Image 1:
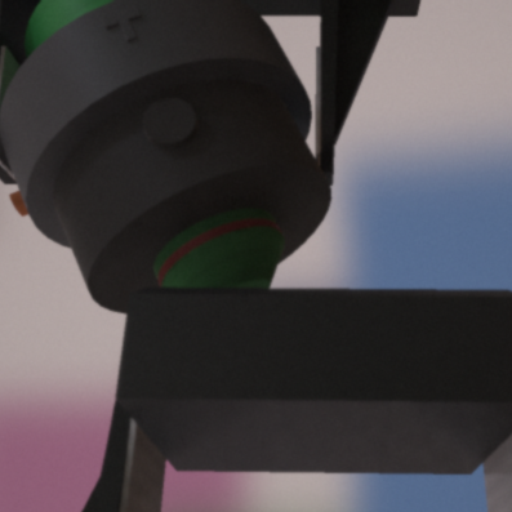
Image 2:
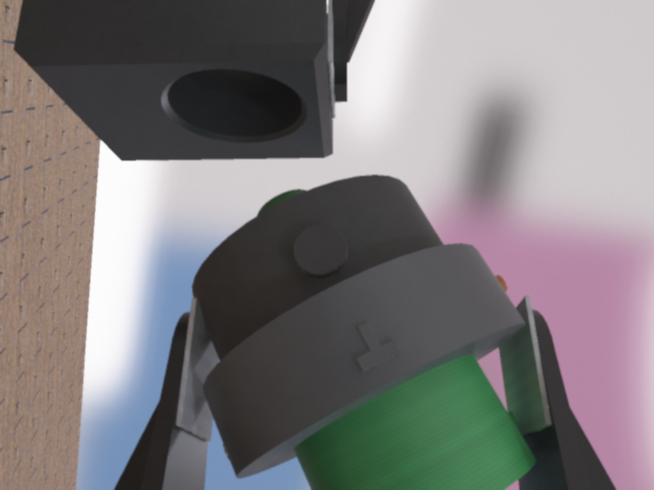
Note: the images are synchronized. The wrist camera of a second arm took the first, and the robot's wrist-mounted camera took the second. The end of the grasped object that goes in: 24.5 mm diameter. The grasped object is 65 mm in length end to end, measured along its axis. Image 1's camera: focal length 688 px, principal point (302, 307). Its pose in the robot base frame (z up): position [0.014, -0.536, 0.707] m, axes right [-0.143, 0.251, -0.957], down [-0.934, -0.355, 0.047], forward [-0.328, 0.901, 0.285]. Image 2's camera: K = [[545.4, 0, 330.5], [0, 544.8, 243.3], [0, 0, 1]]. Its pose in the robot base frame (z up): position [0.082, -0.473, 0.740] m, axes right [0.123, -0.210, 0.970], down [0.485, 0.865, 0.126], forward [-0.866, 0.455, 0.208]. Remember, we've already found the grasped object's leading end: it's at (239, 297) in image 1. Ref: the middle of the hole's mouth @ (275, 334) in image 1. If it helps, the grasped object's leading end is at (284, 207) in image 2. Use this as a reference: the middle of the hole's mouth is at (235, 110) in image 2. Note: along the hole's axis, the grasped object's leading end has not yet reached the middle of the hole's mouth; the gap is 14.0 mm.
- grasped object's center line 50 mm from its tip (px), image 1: (140, 89)
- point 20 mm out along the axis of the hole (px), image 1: (279, 222)
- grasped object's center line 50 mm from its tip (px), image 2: (397, 428)
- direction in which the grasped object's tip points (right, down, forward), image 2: [-0.44, -0.82, 0.36]
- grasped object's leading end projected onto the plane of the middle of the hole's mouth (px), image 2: (285, 147)
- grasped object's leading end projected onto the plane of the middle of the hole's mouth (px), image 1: (235, 370)

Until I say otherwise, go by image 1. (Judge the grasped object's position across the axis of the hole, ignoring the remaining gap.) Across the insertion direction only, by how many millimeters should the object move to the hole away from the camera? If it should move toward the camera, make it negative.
-17 mm

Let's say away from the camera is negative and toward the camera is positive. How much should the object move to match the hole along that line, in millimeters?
+17 mm

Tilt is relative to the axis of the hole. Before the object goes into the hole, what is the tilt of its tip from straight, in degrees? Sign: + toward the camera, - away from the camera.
-4.0°

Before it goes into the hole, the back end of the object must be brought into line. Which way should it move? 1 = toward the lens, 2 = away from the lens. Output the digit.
2

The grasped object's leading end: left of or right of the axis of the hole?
left

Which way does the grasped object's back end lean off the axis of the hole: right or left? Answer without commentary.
left

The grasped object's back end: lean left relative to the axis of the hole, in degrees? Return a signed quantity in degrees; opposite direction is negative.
26.9

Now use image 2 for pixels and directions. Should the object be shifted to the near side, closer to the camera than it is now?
Yes

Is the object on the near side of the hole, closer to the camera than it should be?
No
